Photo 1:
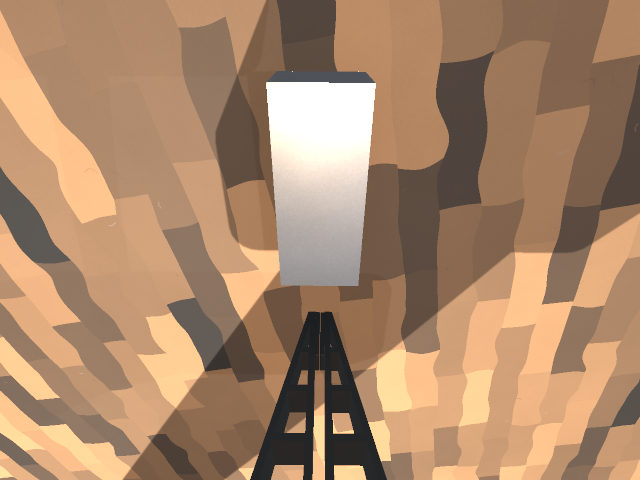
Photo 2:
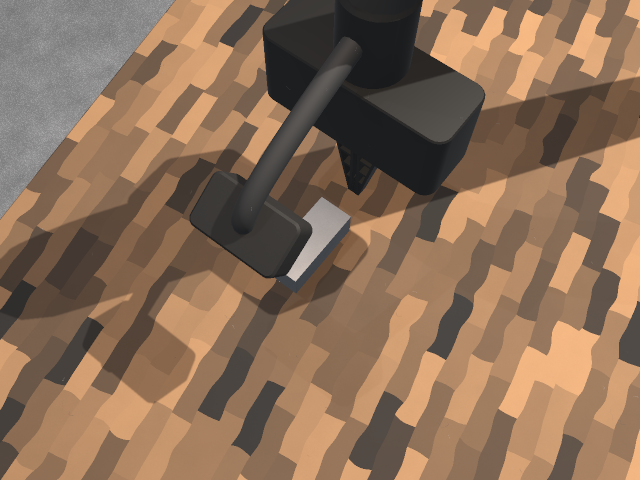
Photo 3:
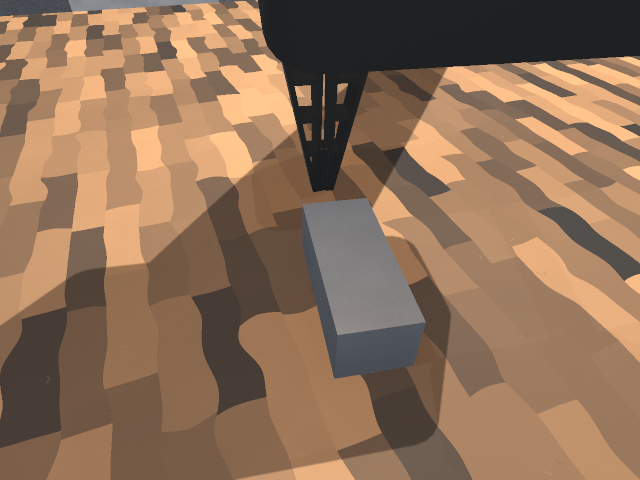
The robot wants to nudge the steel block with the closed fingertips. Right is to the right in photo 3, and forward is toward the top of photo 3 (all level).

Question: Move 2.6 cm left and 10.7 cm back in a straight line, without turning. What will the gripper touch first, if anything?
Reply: The steel block
